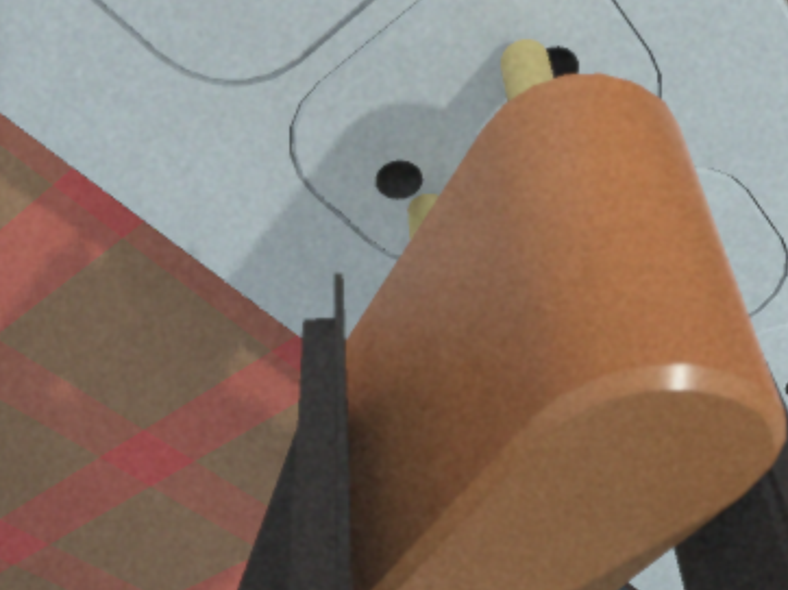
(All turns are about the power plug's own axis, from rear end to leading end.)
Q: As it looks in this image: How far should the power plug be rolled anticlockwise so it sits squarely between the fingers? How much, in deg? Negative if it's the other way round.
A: 26

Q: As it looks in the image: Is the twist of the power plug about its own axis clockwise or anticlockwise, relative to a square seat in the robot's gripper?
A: clockwise
